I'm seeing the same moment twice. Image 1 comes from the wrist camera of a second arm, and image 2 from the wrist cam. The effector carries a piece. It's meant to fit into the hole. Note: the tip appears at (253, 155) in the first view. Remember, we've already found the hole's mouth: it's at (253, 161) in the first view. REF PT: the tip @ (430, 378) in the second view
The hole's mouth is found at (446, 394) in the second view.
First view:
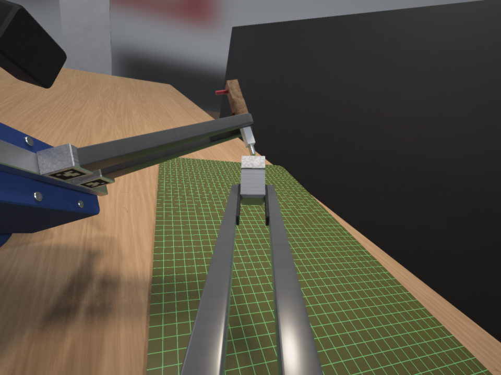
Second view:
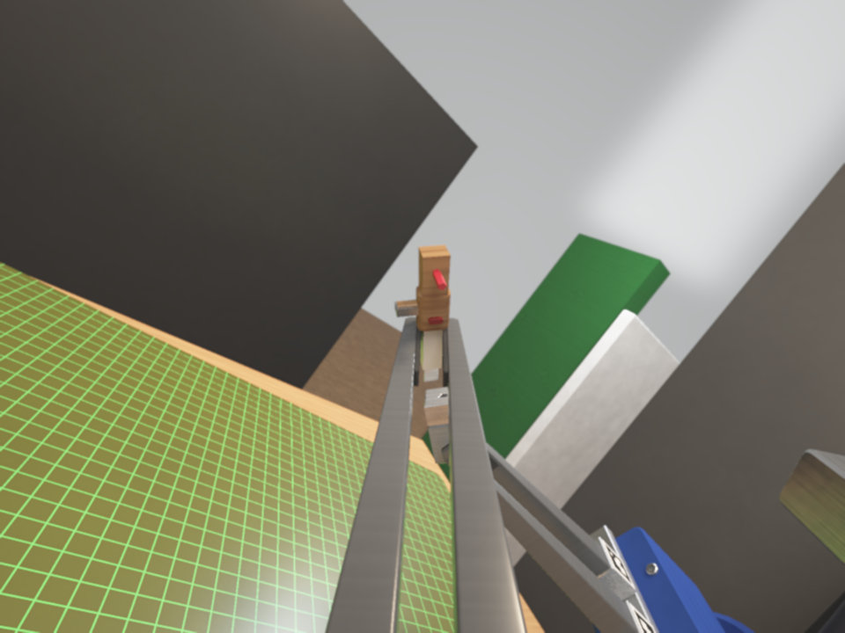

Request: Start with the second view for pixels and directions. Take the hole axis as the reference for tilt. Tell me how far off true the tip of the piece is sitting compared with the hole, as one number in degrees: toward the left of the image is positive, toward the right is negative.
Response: 9°

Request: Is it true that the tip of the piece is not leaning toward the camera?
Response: Yes

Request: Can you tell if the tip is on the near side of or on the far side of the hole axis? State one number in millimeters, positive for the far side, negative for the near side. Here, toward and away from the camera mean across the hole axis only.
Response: +0.8

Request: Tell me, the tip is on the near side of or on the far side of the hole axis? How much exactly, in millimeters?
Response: Far side, 0.8 mm

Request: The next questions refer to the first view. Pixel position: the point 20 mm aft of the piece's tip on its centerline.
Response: (244, 125)

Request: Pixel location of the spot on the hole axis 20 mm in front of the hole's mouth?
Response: (253, 132)

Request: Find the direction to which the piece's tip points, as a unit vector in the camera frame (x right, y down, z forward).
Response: [0.29, 0.94, -0.17]

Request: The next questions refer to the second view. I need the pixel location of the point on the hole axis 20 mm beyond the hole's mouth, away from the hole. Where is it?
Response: (436, 342)

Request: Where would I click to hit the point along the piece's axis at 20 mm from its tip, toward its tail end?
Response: (431, 332)

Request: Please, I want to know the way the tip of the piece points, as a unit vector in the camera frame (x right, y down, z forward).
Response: [-0.01, 0.82, 0.57]

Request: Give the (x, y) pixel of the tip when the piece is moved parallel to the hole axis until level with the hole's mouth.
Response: (433, 396)

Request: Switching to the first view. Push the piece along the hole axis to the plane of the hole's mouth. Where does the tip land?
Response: (253, 165)
